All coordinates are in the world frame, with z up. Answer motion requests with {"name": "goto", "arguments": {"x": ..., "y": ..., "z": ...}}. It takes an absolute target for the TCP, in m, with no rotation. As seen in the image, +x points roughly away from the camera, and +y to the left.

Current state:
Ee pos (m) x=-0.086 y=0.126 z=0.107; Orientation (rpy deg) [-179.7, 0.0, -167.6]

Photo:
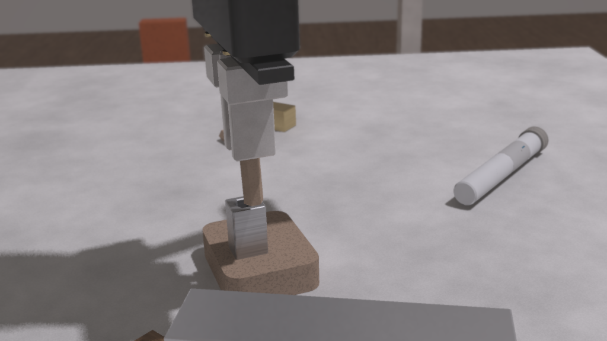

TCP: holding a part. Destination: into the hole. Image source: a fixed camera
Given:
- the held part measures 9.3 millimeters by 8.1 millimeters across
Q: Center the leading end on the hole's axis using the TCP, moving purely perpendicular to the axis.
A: {"name": "goto", "arguments": {"x": -0.074, "y": 0.130, "z": 0.107}}
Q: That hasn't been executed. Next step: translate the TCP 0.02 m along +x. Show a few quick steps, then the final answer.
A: Now at x=-0.086 y=0.126 z=0.107
Move by x=0.020 y=0.000 z=0.000
x: -0.086 + 0.020 = -0.066
y: 0.126 + 0.000 = 0.126
z: 0.107 + 0.000 = 0.107
Answer: {"name": "goto", "arguments": {"x": -0.066, "y": 0.126, "z": 0.107}}
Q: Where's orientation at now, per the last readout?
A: [-179.7, 0.0, -167.6]
